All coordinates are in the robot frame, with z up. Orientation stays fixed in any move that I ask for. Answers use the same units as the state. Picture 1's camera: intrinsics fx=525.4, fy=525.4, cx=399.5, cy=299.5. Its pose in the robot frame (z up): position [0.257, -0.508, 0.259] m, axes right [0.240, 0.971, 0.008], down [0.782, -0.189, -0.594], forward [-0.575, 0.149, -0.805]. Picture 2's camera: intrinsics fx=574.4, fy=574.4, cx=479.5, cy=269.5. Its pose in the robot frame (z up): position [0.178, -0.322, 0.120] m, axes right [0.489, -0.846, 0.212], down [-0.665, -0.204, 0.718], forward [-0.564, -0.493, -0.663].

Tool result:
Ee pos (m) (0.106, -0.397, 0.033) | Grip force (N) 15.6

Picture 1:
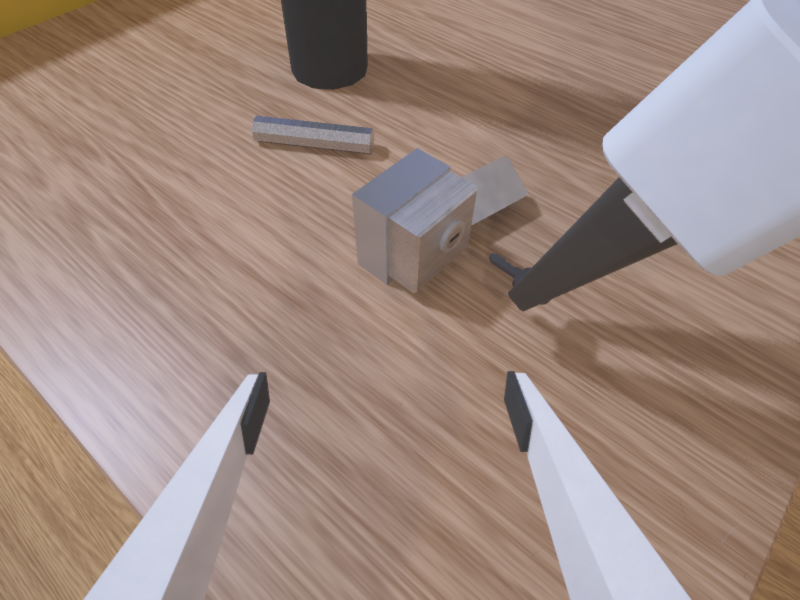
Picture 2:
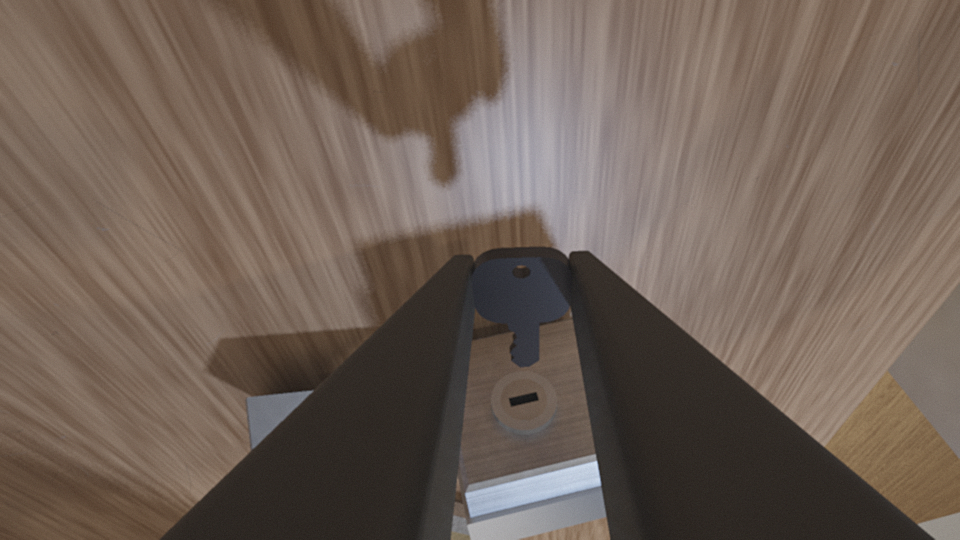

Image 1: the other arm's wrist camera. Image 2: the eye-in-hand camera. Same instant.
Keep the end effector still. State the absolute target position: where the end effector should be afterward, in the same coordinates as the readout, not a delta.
(0.106, -0.397, 0.033)
